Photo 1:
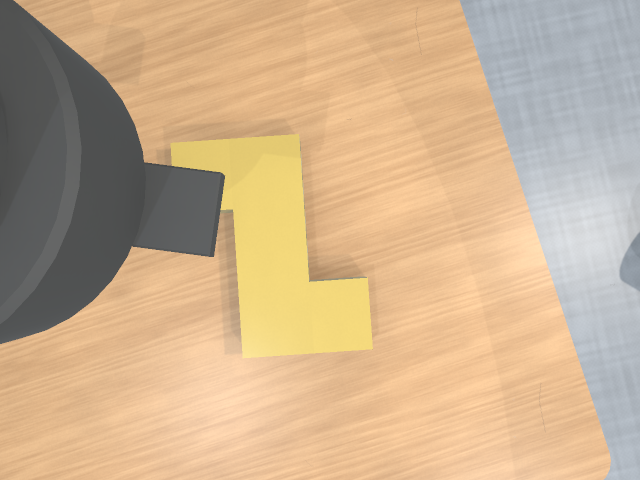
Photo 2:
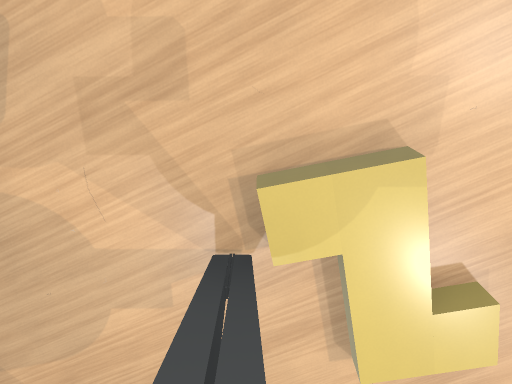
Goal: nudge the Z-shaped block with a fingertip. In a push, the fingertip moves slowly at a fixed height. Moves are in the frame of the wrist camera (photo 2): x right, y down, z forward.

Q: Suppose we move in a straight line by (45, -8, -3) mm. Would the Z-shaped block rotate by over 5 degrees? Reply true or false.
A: true

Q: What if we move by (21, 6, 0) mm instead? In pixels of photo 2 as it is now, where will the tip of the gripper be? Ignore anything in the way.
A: (286, 275)

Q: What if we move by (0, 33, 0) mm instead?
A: (232, 345)

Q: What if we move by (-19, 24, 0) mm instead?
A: (182, 322)
